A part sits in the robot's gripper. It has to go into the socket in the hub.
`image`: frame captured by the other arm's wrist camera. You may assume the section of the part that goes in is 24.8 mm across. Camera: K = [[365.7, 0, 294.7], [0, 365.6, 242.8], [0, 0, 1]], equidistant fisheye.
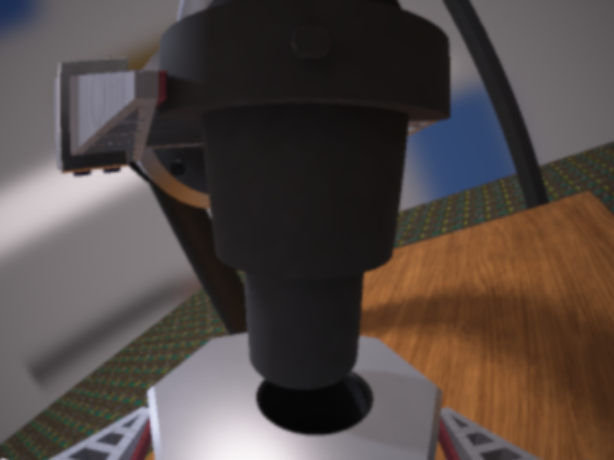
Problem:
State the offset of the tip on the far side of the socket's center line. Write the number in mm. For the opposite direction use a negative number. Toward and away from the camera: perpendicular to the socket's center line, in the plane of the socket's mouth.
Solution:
5
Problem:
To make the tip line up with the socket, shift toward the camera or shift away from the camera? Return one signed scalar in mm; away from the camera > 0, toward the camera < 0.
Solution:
-5
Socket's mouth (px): (314, 394)
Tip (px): (303, 357)
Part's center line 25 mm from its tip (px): (304, 255)
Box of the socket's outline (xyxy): [260, 364, 369, 432]
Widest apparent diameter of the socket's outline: 109 px
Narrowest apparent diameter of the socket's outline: 68 px
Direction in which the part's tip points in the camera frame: [0.00, 0.96, 0.27]
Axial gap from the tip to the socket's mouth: 7 mm
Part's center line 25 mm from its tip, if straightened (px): (304, 255)
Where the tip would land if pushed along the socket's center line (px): (303, 382)
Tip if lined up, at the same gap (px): (315, 369)
